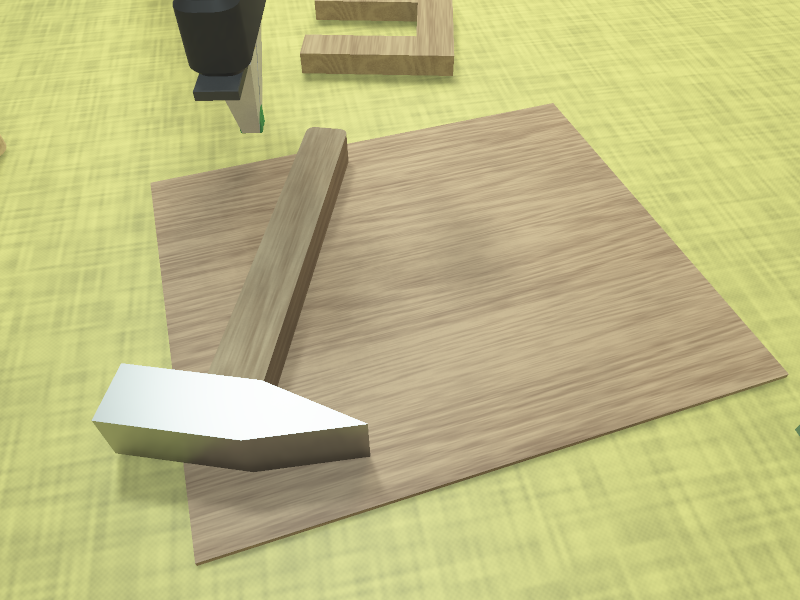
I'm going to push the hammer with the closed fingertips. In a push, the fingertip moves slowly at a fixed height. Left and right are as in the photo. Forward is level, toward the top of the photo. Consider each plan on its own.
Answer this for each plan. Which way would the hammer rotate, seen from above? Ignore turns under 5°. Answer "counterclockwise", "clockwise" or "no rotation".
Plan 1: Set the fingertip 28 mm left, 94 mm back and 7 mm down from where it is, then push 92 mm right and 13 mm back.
clockwise
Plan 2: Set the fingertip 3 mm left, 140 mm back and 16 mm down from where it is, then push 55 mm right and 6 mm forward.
clockwise
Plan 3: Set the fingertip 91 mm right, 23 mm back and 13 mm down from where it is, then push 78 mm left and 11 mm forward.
counterclockwise
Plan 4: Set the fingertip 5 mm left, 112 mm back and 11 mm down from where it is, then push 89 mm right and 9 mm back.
clockwise
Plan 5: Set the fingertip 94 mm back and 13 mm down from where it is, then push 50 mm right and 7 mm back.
clockwise
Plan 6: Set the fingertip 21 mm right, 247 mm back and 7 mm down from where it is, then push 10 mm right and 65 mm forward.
counterclockwise
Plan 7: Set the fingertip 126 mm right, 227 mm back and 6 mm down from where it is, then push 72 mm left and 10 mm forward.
clockwise
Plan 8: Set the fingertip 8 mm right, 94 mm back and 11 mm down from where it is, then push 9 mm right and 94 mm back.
clockwise
